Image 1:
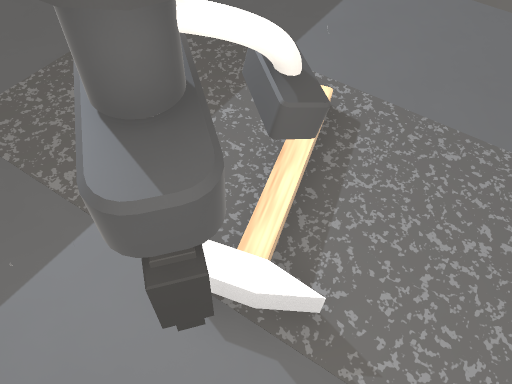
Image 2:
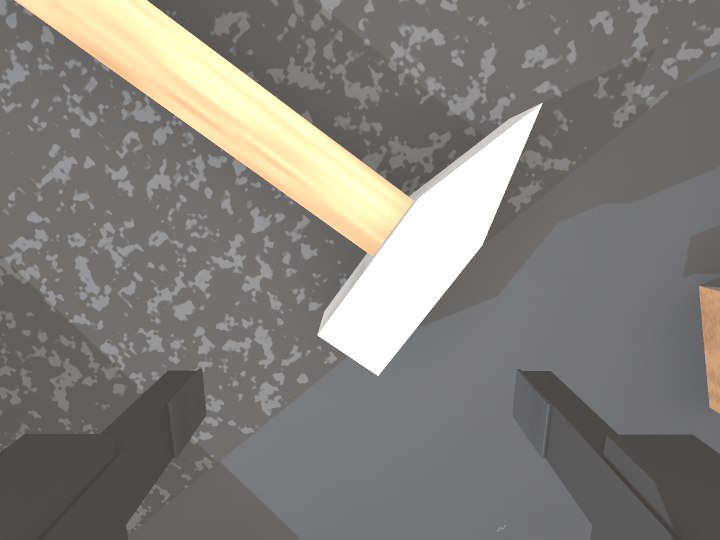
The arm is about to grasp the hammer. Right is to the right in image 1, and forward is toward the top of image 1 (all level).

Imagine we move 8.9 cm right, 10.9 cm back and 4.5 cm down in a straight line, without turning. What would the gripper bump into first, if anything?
The hammer
